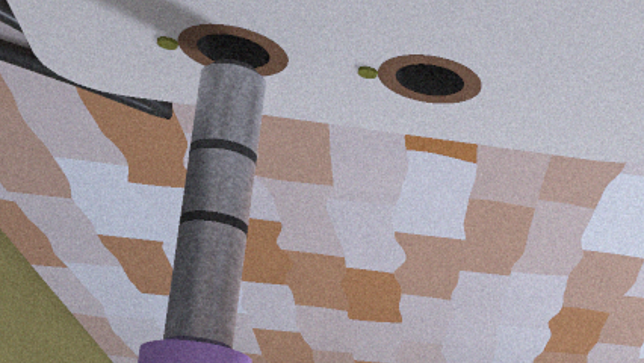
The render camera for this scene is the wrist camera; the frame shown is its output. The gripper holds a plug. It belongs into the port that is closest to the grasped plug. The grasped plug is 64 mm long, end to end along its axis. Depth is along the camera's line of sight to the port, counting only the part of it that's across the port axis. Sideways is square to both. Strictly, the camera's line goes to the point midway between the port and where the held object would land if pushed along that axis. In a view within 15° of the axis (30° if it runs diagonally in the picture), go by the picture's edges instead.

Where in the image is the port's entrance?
(233, 51)
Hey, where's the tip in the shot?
(234, 70)
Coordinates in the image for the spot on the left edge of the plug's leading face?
(211, 65)
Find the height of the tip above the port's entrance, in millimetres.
2 mm
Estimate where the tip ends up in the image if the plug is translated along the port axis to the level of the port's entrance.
(236, 54)
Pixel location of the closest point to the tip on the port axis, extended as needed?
(231, 66)
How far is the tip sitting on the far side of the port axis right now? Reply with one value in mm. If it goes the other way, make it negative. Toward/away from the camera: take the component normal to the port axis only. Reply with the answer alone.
1
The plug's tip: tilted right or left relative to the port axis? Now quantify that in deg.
left, 0.2°
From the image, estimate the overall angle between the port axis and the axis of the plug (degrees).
0.5°
